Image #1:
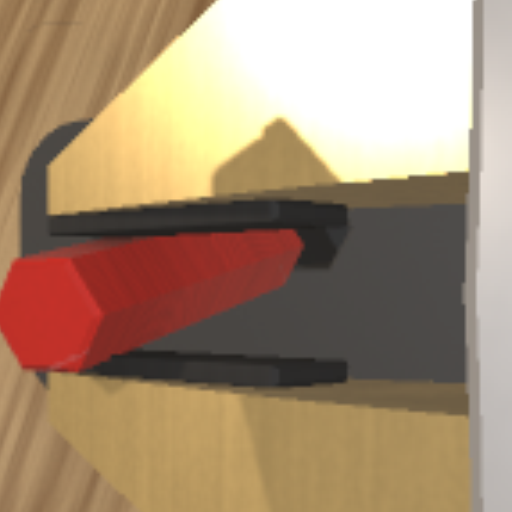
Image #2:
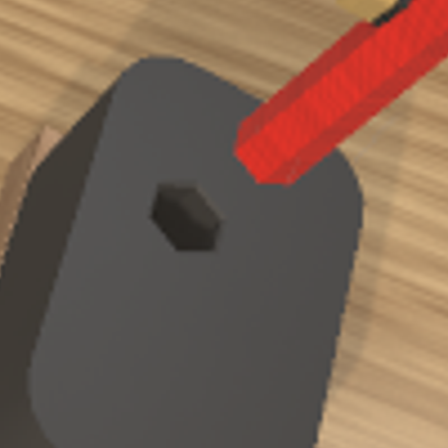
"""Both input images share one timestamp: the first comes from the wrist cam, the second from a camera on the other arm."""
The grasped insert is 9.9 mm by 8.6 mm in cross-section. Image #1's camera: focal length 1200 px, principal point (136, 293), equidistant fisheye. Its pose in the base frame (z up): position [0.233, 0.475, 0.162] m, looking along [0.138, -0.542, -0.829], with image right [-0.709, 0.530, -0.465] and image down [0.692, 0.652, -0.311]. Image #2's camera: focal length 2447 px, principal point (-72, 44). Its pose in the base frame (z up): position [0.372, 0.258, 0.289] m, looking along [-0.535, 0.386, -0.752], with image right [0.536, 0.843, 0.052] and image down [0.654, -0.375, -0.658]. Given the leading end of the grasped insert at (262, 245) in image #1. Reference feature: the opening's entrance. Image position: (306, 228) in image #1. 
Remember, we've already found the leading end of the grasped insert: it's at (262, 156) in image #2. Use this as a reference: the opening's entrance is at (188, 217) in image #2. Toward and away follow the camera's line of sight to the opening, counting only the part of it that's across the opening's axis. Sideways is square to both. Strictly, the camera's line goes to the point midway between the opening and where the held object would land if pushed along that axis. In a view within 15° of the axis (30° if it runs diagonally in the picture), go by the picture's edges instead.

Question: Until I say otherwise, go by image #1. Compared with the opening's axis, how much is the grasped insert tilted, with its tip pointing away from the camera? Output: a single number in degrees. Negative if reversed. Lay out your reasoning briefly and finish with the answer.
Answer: Tip at (262, 245)
30 mm back along its center line: (141, 284)
If it were straight, that would be at (124, 257)
The difference has a component of 14.7 px closer to the camera
At about 9.9 px/mm, that's 14.7 / 9.9 = 1.5 mm
Its tail end leans asin(1.5 / 30) = 3° that way, so its tip points farther from the camera
Final answer: 3

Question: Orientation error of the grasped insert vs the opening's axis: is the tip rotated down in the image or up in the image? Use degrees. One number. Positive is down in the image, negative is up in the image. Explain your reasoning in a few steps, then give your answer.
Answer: Tip at (262, 245)
30 mm back along its center line: (141, 284)
If it were straight, that would be at (124, 257)
The difference has a component of 28.2 px down in the image
At about 11.44 px/mm, that's 28.2 / 11.44 = 2.5 mm
Its tail end leans asin(2.5 / 30) = 5° that way, so its tip points up in the image
Final answer: -5

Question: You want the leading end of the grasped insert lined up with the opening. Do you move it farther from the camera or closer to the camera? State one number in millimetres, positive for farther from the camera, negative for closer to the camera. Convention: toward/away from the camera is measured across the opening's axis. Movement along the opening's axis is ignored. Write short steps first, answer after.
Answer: Image #1: tip at (262, 245), opening at (306, 228)
Image #2: tip at (262, 156), opening at (188, 217)
Let g be the gap along the axis, d the offset away from image #1's camera, and s the offset downward in image #1
s ≈ 1.6 mm
In image #1 it looks 4.9 mm out along the axis: 0.37 g + 0.93 d - 0.01 s = 4.9
In image #2 it looks 12.1 mm out along the axis: 0.68 g - 0.65 d + 0.34 s = 12.1
Solving: g = 16.0 mm, d = -1.1 mm
Final answer: 1.1
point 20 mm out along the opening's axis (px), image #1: (237, 232)
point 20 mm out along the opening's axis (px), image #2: (266, 142)
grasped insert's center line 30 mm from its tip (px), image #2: (410, 32)
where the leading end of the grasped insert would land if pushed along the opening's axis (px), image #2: (199, 215)
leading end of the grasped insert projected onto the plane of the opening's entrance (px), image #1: (315, 241)
